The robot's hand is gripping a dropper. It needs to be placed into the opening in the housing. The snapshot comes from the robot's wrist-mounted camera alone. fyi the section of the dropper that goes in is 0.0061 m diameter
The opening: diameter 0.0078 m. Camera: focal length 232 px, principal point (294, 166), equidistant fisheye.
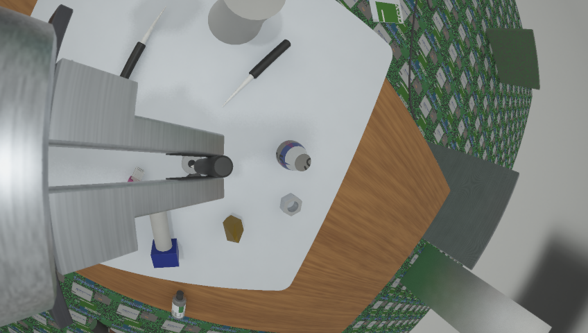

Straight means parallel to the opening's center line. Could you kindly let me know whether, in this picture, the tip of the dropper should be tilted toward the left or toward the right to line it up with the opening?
The tip should be tilted toward the right.
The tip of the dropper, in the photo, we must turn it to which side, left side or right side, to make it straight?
right
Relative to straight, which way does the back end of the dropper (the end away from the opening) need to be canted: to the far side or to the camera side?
Far side
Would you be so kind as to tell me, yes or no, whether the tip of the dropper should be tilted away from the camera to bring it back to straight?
No
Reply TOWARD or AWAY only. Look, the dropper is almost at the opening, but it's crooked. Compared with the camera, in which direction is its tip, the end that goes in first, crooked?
AWAY
